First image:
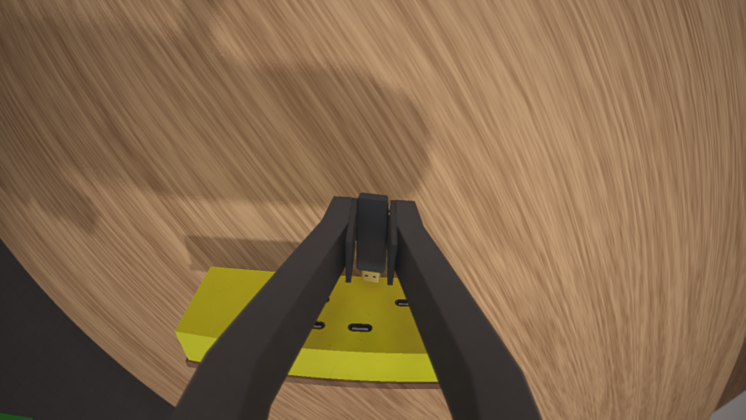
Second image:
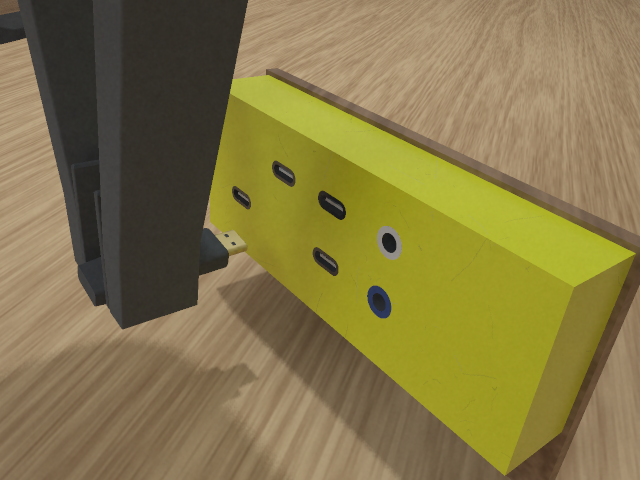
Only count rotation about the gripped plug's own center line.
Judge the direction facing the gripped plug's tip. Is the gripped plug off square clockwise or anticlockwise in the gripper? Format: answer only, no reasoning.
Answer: Anticlockwise
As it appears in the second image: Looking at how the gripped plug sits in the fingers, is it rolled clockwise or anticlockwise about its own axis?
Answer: Clockwise
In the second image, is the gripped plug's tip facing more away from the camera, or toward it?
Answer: Away
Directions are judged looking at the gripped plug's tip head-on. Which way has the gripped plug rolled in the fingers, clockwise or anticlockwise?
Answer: Anticlockwise
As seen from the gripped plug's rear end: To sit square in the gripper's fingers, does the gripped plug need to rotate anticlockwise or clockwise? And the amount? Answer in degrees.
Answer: 10 degrees anticlockwise
